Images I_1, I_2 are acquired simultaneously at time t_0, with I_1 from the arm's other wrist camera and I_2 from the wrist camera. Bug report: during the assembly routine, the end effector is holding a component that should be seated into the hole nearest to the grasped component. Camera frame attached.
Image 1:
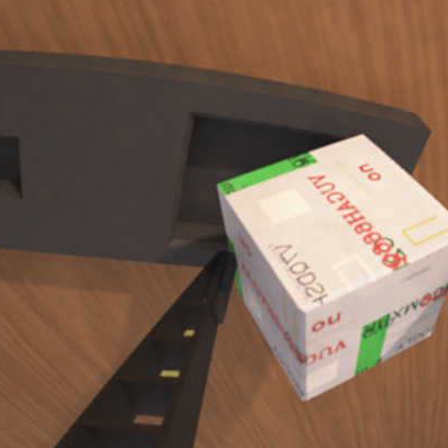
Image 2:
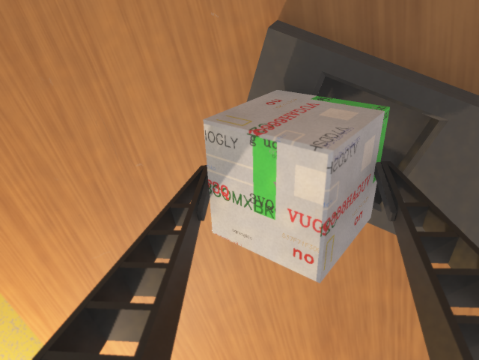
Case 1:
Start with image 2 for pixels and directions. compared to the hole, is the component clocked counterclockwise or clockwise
counterclockwise
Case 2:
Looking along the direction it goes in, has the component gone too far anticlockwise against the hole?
Yes
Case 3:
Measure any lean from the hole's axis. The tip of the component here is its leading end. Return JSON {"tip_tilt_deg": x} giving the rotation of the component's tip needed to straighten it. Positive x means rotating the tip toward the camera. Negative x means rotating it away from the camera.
{"tip_tilt_deg": 4.4}
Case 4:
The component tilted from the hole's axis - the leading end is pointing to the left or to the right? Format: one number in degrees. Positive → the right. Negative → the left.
18.6
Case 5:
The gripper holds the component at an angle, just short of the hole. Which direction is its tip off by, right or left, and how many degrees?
Right, 18.6 degrees
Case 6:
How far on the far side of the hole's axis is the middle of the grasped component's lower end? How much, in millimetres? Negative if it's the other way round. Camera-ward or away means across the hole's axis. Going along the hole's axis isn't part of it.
-1.2
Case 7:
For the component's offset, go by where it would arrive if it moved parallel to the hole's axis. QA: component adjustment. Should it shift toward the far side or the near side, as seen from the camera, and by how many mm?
Far side, 1.2 mm
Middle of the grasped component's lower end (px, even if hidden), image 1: [295, 215]
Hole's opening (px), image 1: [254, 194]
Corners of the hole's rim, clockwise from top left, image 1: [194, 118], [344, 143], [302, 255], [173, 242]
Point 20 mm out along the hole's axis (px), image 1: [262, 233]
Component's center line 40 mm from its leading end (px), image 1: [369, 309]
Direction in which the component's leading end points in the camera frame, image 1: [-0.44, -0.67, 0.60]
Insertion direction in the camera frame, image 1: [-0.13, -0.67, 0.73]
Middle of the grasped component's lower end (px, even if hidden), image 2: [324, 152]
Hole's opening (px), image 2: [354, 147]
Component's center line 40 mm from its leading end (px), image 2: [269, 193]
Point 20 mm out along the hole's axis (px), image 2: [349, 173]
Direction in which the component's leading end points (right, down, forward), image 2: [0.61, -0.39, 0.69]
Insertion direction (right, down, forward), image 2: [0.33, -0.55, 0.76]
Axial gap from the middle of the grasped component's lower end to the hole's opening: 10.5 mm
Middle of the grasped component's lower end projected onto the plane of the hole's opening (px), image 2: [328, 139]
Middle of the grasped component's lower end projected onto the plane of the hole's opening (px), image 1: [289, 195]
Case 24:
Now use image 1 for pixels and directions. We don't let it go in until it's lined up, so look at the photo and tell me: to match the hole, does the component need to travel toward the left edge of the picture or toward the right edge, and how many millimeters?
Toward the left edge, 10.6 mm
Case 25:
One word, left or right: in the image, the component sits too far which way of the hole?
right
